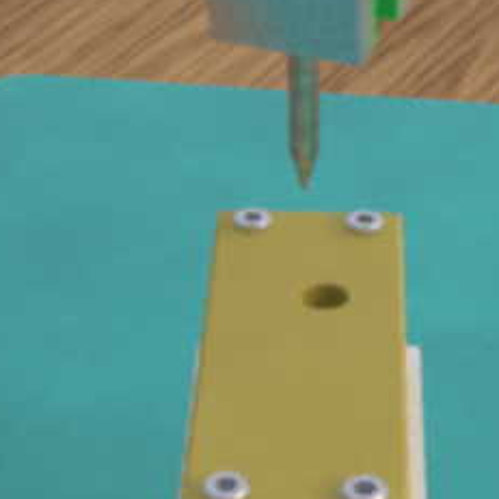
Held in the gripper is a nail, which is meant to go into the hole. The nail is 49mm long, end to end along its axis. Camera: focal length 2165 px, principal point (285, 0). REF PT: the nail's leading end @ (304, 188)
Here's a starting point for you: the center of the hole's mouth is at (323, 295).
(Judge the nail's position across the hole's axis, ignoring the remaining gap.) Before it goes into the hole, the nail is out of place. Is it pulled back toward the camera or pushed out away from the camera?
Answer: Pulled back

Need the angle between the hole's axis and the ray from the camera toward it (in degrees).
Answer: 59°

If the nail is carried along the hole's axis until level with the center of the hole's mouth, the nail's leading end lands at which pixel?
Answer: (303, 315)

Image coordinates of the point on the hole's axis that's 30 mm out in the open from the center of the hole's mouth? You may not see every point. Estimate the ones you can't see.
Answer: (325, 101)

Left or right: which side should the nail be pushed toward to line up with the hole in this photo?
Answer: right

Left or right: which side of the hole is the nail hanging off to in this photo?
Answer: left

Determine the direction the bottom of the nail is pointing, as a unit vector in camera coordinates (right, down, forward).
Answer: [0.01, 0.91, 0.42]

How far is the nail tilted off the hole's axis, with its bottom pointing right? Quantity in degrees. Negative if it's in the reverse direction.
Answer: 1

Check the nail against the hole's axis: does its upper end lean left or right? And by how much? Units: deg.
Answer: left, 1°

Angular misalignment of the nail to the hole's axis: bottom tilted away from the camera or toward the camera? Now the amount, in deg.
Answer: away, 1°

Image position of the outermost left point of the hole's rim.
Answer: (299, 295)

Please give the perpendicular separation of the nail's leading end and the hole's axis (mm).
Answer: 6.1 mm
